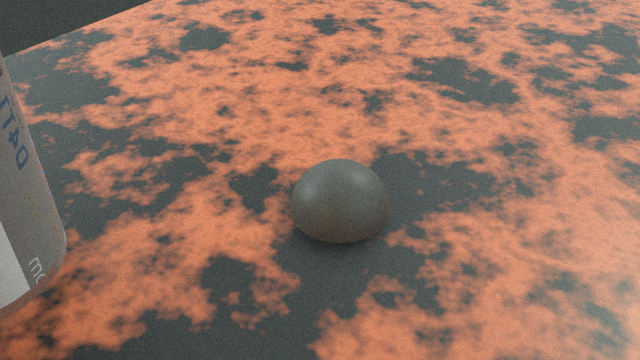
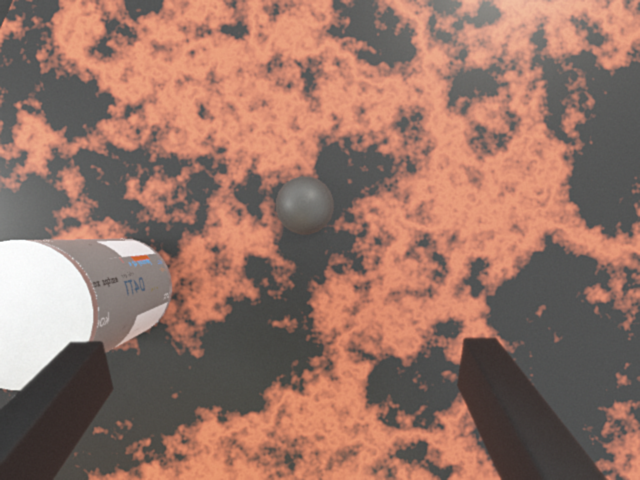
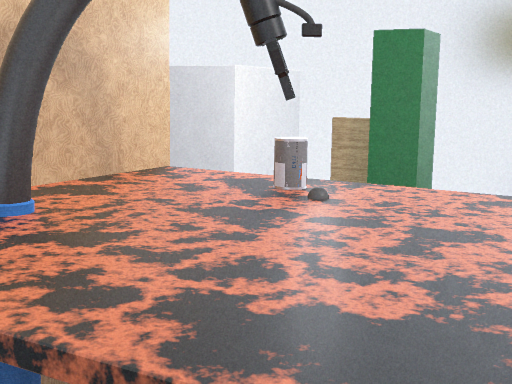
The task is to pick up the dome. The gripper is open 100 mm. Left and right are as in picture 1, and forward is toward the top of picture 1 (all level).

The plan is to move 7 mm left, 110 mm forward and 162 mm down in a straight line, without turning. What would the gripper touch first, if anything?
Nothing
